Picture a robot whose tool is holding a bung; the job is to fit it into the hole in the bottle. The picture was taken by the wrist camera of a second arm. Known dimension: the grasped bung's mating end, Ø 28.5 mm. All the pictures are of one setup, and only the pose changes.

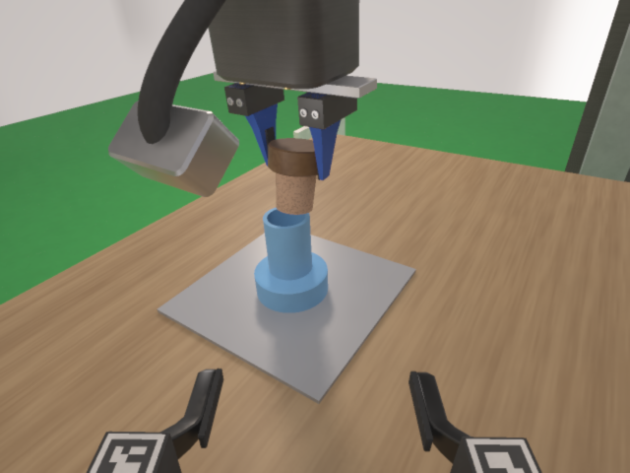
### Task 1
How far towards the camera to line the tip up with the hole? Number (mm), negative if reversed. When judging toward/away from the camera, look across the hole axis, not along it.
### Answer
0.2
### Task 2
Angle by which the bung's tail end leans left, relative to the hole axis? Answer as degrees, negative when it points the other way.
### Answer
-7
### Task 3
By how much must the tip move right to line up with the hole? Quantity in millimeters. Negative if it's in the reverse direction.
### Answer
-6.4
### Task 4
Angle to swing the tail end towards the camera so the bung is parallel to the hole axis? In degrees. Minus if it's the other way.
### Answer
6
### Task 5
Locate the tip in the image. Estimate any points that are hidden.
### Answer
(294, 207)
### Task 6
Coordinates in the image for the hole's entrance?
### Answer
(286, 216)
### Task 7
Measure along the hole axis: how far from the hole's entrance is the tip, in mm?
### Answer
7.0 mm

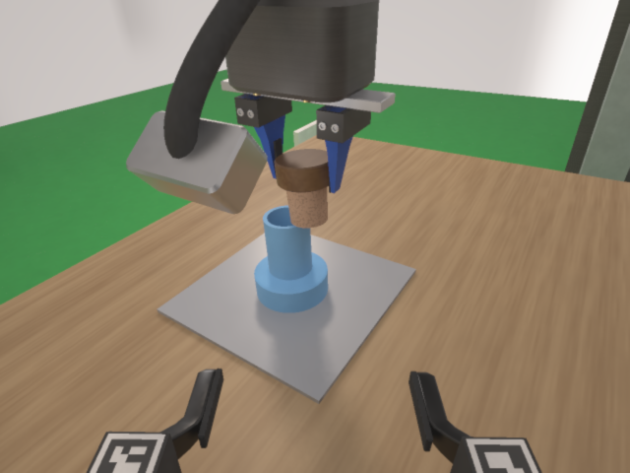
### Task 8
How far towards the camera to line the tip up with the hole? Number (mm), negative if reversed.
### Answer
-7.7
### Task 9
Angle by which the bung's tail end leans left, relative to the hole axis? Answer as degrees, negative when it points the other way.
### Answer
2
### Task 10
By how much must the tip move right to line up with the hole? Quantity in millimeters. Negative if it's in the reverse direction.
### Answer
-16.6
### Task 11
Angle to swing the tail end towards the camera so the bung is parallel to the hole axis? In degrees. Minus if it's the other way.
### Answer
3
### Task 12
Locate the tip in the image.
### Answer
(309, 219)
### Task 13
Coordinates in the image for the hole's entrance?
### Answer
(286, 216)
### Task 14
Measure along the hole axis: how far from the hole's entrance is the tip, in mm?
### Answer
0.9 mm

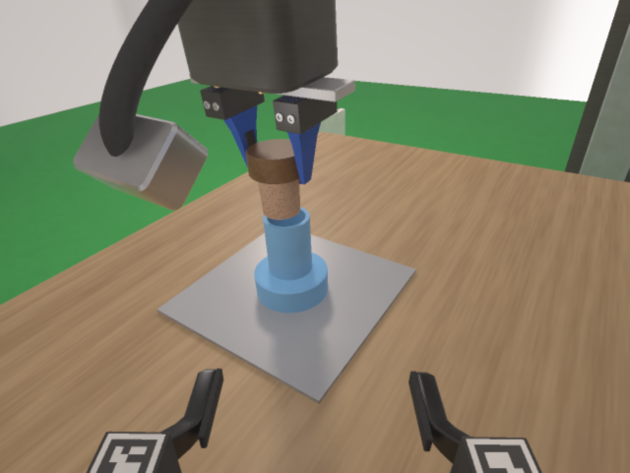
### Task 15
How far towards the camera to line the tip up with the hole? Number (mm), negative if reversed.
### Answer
-4.4
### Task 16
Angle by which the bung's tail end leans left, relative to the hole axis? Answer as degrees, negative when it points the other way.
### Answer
0
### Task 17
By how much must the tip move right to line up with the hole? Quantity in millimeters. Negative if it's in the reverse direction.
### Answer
3.0
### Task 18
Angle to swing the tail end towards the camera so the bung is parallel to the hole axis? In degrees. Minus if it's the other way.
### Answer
0
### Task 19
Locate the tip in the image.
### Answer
(281, 210)
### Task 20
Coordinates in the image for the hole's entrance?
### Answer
(286, 216)
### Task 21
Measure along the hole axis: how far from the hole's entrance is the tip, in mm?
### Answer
7.8 mm

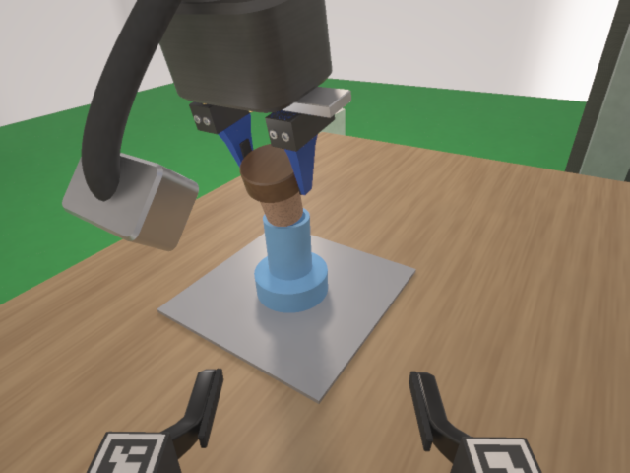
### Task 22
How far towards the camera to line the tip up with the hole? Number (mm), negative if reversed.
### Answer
-8.1
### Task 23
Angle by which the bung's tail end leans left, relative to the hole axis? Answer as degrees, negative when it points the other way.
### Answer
8
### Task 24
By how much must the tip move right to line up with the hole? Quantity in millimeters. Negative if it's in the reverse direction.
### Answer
1.0
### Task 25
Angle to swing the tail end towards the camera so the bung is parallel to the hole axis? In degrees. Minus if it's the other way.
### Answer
-17
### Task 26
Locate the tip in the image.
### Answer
(284, 212)
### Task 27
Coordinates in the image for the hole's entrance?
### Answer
(286, 216)
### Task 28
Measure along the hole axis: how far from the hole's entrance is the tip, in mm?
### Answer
7.8 mm

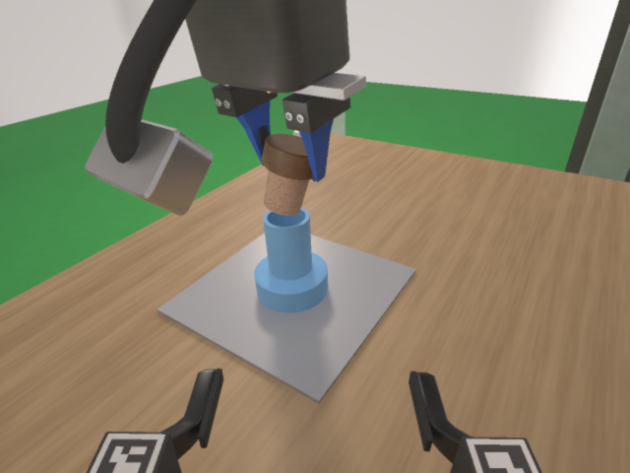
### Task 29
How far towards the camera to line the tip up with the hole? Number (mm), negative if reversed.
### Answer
-5.1
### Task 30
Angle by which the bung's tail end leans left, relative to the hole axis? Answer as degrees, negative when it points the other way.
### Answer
-16
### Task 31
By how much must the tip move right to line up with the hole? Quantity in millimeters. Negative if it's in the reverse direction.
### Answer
2.3
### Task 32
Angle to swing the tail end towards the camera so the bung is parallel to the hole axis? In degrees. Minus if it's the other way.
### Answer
0
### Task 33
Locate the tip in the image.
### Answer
(282, 205)
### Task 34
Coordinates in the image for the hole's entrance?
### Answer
(286, 216)
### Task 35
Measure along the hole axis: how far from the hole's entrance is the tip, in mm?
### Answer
11.8 mm

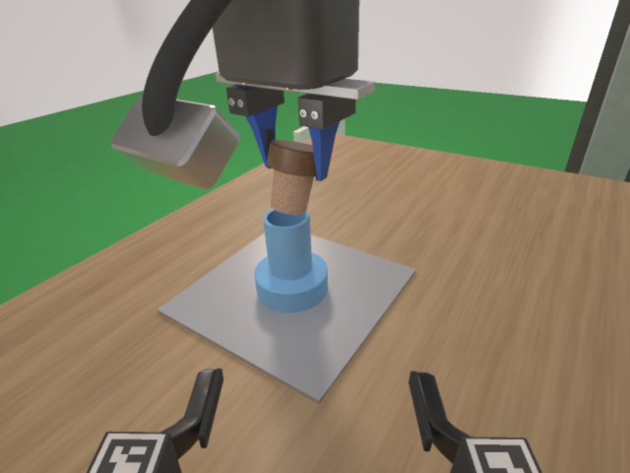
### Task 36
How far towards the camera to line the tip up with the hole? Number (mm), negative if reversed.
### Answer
2.5
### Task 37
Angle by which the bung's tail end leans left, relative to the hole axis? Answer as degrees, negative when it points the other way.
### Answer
-14
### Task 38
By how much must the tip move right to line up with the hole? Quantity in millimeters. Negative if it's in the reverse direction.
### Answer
-2.0
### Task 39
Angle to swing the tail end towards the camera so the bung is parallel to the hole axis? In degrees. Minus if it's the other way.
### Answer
11
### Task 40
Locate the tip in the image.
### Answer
(288, 208)
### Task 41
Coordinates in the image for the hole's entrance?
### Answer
(286, 216)
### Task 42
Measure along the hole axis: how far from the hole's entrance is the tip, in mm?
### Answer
5.3 mm

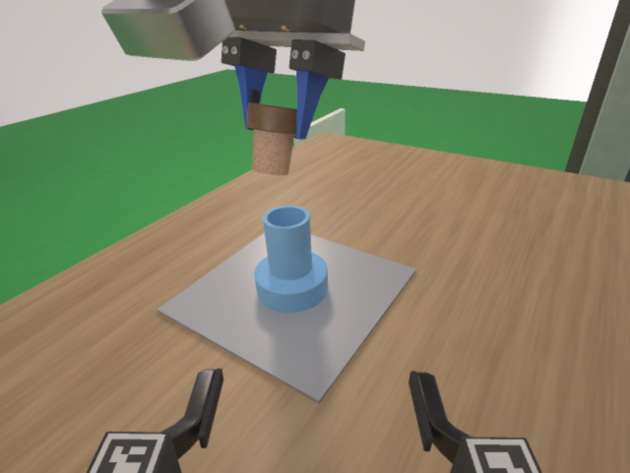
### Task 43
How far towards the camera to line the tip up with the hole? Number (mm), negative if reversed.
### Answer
16.4
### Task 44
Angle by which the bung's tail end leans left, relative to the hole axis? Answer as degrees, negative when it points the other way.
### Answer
-11
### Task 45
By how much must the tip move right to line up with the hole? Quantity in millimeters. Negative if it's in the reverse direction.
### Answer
8.5
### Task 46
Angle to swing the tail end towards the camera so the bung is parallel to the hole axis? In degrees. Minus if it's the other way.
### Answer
14
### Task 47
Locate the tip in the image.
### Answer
(270, 171)
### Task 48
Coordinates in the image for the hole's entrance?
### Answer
(286, 216)
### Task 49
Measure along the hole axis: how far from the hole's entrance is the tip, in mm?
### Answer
29.3 mm

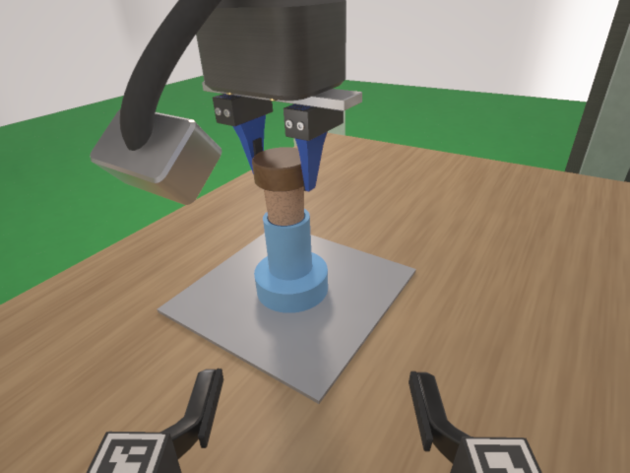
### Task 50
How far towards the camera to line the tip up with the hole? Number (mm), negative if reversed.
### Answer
0.0
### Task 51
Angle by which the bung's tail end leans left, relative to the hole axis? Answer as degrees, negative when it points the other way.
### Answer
0
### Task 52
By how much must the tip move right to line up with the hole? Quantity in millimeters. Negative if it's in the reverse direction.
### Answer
0.0
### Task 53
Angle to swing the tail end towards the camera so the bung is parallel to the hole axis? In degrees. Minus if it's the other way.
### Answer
0
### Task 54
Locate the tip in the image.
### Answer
(286, 216)
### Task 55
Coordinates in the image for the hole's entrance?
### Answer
(286, 216)
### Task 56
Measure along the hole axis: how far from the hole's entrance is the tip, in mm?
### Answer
0.1 mm
